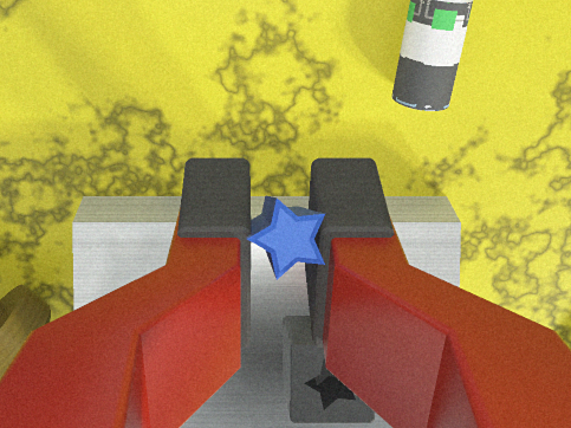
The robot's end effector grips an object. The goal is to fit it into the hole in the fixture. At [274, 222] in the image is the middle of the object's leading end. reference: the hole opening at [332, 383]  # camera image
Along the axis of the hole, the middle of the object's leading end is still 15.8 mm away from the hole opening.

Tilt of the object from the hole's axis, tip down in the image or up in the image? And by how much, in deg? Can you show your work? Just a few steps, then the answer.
Tip at [274, 222]
50 mm back along its center line: [289, 238]
If it were straight, that would be at [289, 248]
The difference has a component of 10.2 px up in the image
At about 7.59 px/mm, that's 10.2 / 7.59 = 1.3 mm
Its rear end leans asin(1.3 / 50) = 1° that way, so its tip points down in the image
So: down, 1 degree

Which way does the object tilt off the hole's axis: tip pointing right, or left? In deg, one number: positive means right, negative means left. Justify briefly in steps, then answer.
Tip at [274, 222]
50 mm back along its center line: [289, 238]
If it were straight, that would be at [289, 248]
The difference has a component of 0.4 px left
At about 7.62 px/mm, that's 0.4 / 7.62 = 0.1 mm
Its rear end leans asin(0.1 / 50) = 0° that way
So: 0

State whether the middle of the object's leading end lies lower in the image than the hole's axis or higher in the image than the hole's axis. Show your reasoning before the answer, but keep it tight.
Tip at [274, 222], hole at [332, 383]
Gap along the axis ≈ 15.8 mm
Pushed straight in, it lands at [271, 217]
Its miss has a component of 165.6 px up in the image
Scale that way ≈ 4.58 px/mm
Offset = 165.6 / 4.58 = 36.2 mm
So: higher

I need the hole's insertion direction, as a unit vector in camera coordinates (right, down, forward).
[0.00, -0.08, 1.00]

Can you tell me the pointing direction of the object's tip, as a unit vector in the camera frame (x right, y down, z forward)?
[0.00, -0.05, 1.00]

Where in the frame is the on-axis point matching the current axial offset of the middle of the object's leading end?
[342, 405]
